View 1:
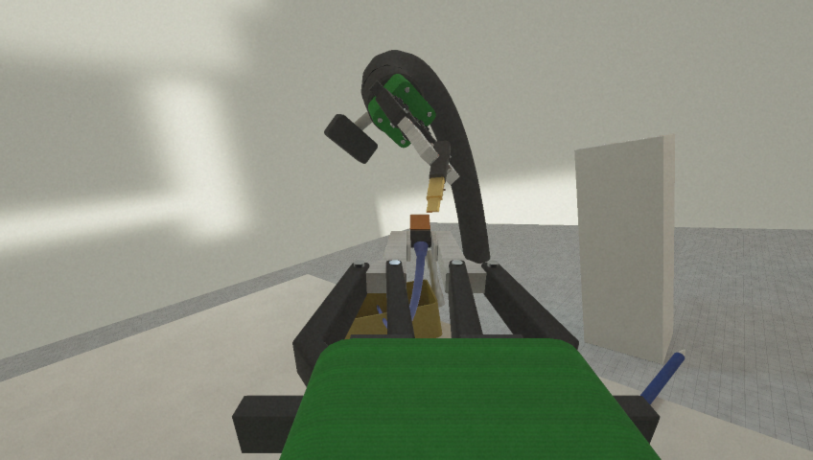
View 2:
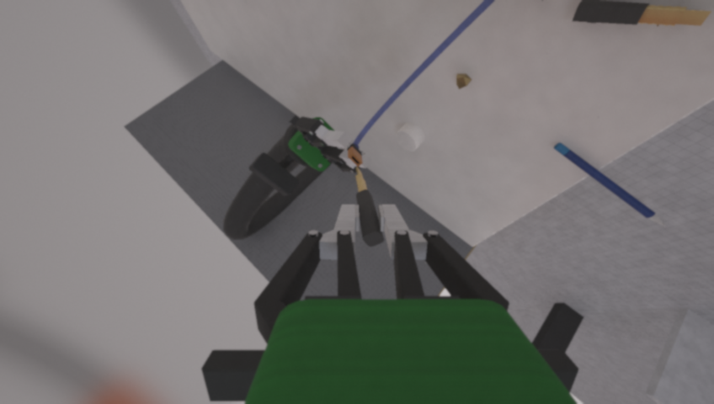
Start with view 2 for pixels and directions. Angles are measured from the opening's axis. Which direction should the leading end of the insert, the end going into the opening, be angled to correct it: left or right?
right
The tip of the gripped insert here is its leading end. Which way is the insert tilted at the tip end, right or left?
Left
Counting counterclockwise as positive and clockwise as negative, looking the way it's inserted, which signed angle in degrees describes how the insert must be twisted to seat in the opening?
14°
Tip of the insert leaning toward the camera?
Yes
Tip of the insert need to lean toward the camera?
No
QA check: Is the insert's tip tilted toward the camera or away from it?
The tip is tilted 9° toward the camera.
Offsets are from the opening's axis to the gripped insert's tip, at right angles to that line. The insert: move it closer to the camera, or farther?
Closer
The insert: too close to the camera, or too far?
Too far
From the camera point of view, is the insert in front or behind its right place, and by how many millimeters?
Behind, 8.5 mm
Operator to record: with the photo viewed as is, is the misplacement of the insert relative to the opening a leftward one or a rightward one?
Rightward
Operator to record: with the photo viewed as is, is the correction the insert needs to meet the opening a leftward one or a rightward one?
Leftward
